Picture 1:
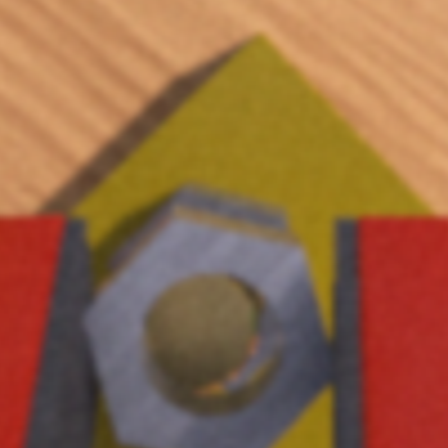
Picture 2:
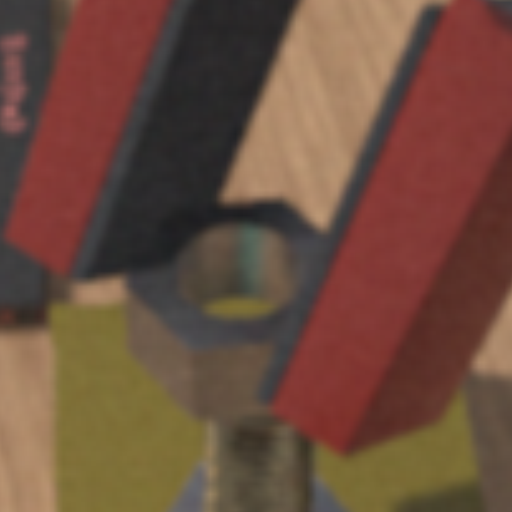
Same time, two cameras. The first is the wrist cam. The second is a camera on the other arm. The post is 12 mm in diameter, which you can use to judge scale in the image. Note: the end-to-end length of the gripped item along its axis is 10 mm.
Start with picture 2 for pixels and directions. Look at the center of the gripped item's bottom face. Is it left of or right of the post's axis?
Left
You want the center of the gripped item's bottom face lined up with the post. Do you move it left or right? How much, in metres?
Right, 0.0025 m
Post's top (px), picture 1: (193, 331)
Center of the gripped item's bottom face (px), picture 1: (211, 324)
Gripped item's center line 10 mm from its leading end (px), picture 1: (211, 344)
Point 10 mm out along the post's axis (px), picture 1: (186, 350)
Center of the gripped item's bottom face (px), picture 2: (240, 343)
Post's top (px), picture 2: (264, 380)
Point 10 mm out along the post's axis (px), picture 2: (267, 314)
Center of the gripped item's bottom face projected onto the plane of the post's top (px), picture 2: (239, 379)
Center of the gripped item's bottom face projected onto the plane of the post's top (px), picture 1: (215, 314)
